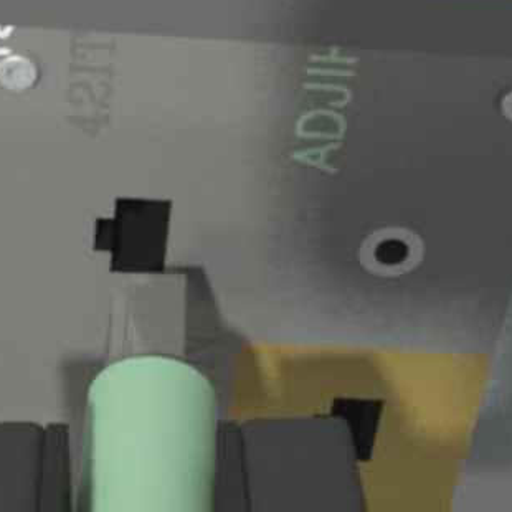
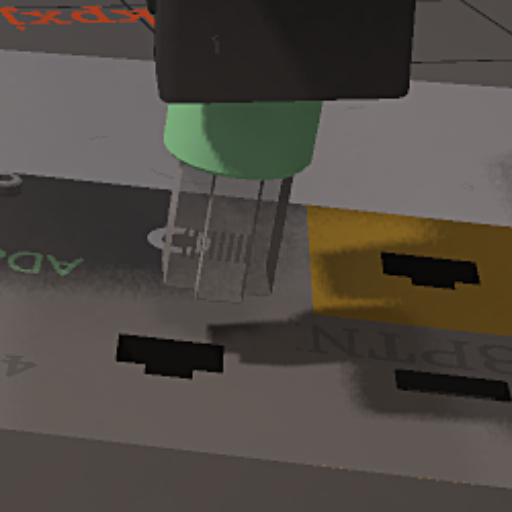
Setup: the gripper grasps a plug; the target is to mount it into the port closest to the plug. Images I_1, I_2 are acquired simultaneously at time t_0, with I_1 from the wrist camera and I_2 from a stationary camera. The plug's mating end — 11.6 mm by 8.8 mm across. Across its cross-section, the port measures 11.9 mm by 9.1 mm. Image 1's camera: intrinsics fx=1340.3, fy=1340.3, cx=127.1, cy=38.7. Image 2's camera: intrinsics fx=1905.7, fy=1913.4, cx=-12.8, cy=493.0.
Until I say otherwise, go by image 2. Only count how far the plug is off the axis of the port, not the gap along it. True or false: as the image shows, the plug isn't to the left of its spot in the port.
True
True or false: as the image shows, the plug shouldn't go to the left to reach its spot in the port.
False
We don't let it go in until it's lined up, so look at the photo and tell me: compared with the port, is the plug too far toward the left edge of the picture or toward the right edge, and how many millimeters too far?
Toward the right edge, 3.8 mm
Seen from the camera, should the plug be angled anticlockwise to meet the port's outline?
No
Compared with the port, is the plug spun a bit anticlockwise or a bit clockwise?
anticlockwise
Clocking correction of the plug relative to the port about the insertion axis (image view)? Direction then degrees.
CW 5 deg
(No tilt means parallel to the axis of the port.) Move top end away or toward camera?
away
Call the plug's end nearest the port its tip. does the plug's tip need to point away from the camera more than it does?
no
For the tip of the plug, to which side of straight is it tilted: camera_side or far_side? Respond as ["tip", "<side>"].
["tip", "far_side"]
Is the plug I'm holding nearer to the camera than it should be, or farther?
It's farther than it should be.
